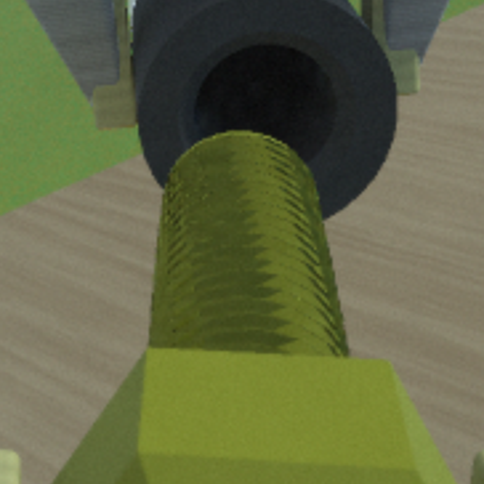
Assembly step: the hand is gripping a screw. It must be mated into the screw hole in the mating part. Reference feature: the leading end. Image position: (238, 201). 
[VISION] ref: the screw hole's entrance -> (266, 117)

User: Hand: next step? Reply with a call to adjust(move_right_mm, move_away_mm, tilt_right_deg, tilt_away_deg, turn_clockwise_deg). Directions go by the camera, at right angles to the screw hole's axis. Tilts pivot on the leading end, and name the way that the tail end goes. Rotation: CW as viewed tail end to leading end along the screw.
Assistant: adjust(5.5, 0.2, 4, 2, 0)
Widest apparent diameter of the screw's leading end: 143 px
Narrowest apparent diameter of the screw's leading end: 131 px
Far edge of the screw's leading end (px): (257, 263)
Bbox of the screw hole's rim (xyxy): [195, 48, 339, 183]
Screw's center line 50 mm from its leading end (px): (251, 462)
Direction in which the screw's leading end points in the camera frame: [0.15, -0.38, 0.91]
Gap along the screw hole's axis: 23.1 mm
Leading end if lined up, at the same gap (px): (291, 187)
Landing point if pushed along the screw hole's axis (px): (220, 129)
